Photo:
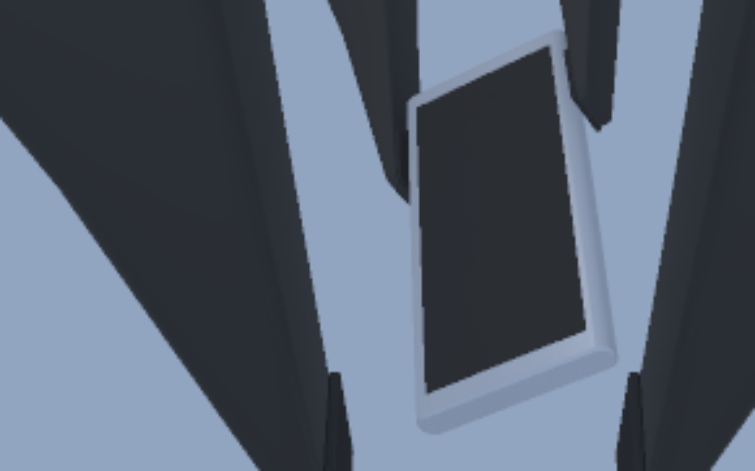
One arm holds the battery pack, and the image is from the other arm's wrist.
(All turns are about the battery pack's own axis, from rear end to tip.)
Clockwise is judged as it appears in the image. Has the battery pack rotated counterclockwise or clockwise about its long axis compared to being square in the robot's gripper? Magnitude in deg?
0°
